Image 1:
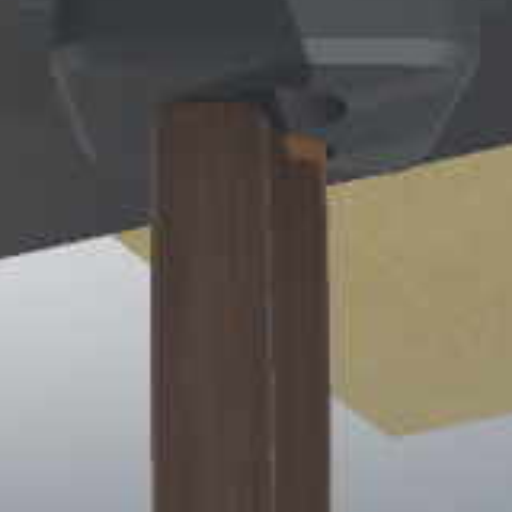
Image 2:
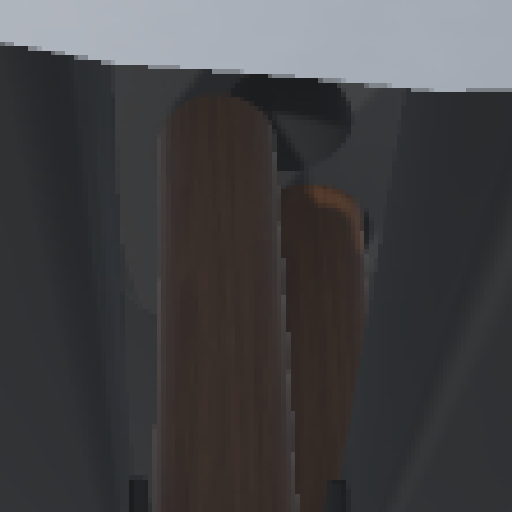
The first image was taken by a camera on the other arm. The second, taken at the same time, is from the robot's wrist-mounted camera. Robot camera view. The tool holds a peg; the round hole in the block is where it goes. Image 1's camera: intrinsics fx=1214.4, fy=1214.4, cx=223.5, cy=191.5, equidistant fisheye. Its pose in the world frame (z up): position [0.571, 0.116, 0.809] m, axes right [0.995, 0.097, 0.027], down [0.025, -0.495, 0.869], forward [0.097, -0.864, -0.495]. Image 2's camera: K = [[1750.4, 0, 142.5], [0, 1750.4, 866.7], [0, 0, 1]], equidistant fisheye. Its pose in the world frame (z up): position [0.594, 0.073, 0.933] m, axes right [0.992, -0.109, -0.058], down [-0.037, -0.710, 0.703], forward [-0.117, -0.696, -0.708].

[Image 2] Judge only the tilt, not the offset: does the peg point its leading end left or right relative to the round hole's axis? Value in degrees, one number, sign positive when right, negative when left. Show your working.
Leading end at (217, 136)
50 mm back along its center line: (223, 420)
If it were straight, that would be at (217, 426)
The difference has a component of 6.2 px right
At about 9.9 px/mm, that's 6.2 / 9.9 = 0.6 mm
Its back end leans asin(0.6 / 50) = 1° that way, so its leading end points left
So: -1
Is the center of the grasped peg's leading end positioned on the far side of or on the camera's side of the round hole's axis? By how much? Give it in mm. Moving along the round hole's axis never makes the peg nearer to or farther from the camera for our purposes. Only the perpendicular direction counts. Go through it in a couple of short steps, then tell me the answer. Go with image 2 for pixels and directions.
Image 2: leading end at (217, 136), round hole at (285, 119)
Image 1: leading end at (208, 115), round hole at (280, 110)
Let g be the gap along the axis, d the offset away from image 2's camera, and s the offset to the right in image 2
s ≈ -8.3 mm
In image 2 it looks 1.7 mm out along the axis: 0.58 g + 0.81 d + 0.03 s = 1.7
In image 1 it looks 0.4 mm out along the axis: 0.95 g + 0.31 d + 0.06 s = 0.4
Solving: g = 0.2 mm, d = 2.3 mm
So: far side, 2.3 mm
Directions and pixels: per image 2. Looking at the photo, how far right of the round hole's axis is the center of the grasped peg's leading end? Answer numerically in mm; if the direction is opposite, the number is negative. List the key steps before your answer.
Leading end at (217, 136), round hole at (285, 119)
Gap along the axis ≈ 0.2 mm
Pushed straight in, it lands at (217, 135)
Its miss has a component of 68.9 px left
Scale that way ≈ 8.34 px/mm
Offset = 68.9 / 8.34 = 8.3 mm
So: -8.3
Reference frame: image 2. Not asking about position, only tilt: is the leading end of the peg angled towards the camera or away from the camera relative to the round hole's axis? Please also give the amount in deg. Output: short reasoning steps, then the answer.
If it were straight, the peg would be seen about 36° from end-on
It's seen about 35° from end-on
Its back end leans 36 - 35 = 1° towards the camera, so its leading end points away from the camera
So: away, 1°
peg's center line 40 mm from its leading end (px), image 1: (212, 456)
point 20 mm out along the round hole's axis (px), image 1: (282, 278)
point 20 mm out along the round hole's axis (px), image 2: (291, 221)
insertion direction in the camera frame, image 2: [0.03, -0.87, 0.50]
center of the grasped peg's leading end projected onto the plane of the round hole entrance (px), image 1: (208, 113)
